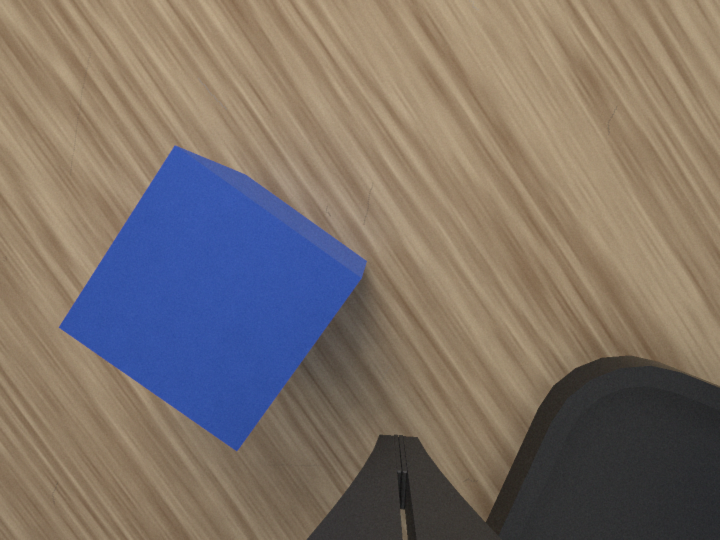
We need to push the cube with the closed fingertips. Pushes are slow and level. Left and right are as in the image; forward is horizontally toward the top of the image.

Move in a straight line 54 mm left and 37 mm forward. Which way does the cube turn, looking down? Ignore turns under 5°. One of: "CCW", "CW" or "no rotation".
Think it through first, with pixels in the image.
The push goes from (397, 451) to (224, 335).
In the image, it goes mostly left.
The center of mass is at (242, 288). Projected to the push's height, it's at (256, 281).
The push's line passes below the center of mass.
Pushing left, below the center of mass, turns it clockwise.
Answer: CW

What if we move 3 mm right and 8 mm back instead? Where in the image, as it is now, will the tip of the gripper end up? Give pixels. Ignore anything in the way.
(406, 475)

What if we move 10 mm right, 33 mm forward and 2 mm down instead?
(428, 348)

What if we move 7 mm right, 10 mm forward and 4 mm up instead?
(421, 426)

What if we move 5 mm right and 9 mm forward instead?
(414, 424)

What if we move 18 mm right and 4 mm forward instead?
(453, 439)
